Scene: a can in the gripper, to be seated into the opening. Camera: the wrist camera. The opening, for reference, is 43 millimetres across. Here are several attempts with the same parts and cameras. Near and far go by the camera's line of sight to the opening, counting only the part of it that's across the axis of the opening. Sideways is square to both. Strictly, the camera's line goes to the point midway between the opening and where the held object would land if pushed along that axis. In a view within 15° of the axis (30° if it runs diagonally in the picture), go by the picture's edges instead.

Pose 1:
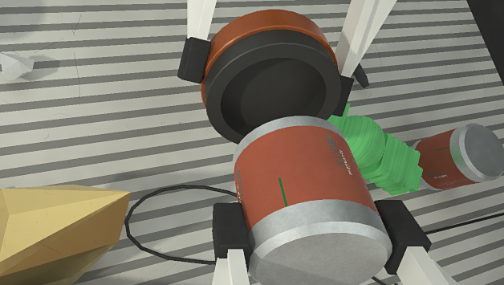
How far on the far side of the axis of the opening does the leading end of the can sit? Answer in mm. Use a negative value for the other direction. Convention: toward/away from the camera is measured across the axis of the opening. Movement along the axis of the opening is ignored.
0.0
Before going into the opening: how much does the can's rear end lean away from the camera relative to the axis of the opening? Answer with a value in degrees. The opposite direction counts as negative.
0
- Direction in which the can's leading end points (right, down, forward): [-0.01, -0.70, 0.71]
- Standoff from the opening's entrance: 29.4 mm

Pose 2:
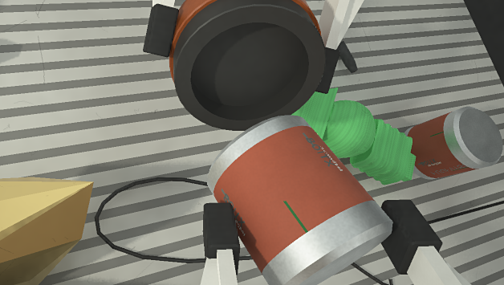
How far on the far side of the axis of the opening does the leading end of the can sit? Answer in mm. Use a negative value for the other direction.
13.5
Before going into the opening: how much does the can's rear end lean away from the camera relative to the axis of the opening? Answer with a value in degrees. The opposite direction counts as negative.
18
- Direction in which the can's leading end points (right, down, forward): [-0.45, -0.73, 0.51]
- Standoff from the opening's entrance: 24.7 mm

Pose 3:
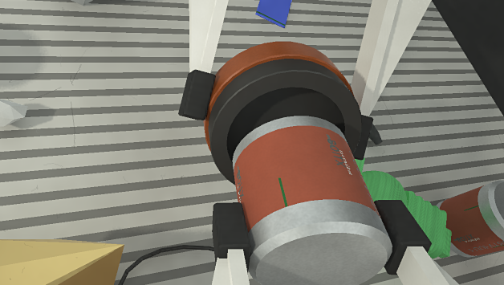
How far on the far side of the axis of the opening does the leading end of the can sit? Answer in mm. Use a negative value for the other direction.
2.2
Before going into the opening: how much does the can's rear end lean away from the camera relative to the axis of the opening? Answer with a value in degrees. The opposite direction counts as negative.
10
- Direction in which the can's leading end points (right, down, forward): [-0.01, -0.70, 0.71]
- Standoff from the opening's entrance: 5.3 mm
